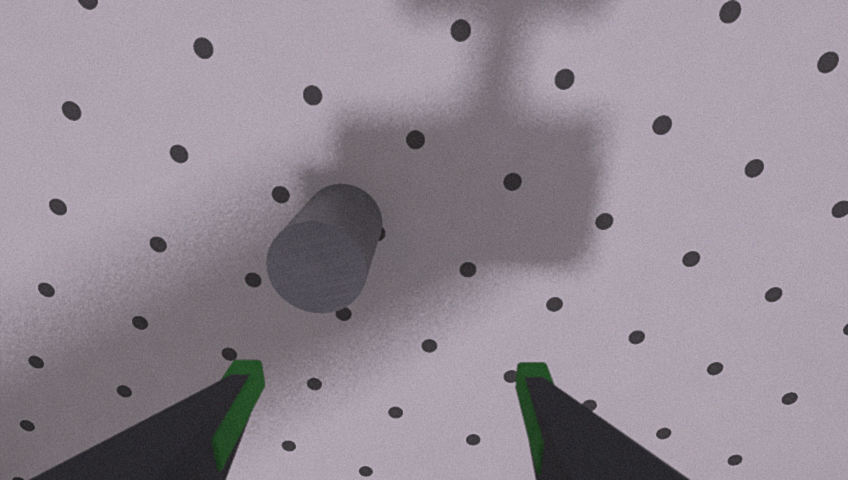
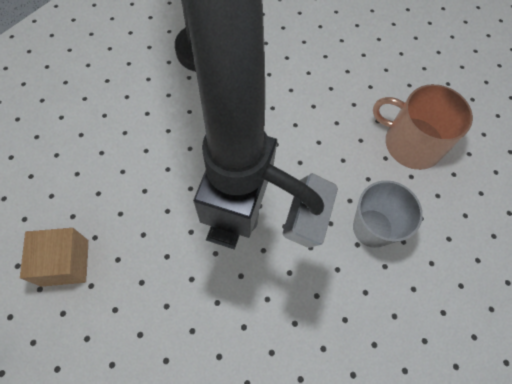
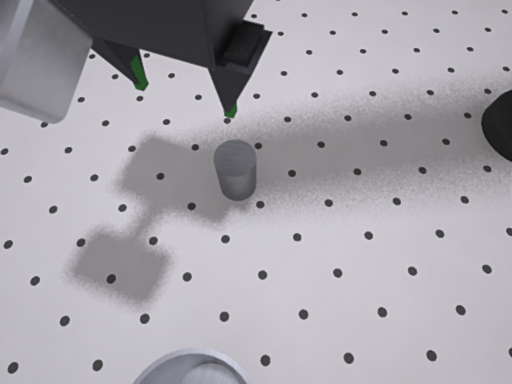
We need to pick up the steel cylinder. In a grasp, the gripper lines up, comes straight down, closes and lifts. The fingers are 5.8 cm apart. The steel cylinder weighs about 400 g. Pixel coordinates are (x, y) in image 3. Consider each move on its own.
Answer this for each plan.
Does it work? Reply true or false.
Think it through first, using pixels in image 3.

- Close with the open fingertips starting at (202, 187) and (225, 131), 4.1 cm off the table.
Way in: clear.
The fingers overlap it by 1.1 cm from their tips.
They meet a corner or a slope.
That's too steep for friction to hold.
Answer: false

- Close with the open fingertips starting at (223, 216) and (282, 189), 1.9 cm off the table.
Way in: clear.
Between the pads: nothing. They close 1.1 cm to the side of it.
Answer: false

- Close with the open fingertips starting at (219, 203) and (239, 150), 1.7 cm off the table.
Way in: clear.
The fingers overlap it by 3.5 cm from their tips.
Width at the pads: 3.4 cm
Once gripped, the pads press on it about 10° from head-on.
Weight: about 400 g
Center of mass: (236, 172), 0.7 cm horizontally from the middle of where it's gripped
The pads can hold that.
Answer: true
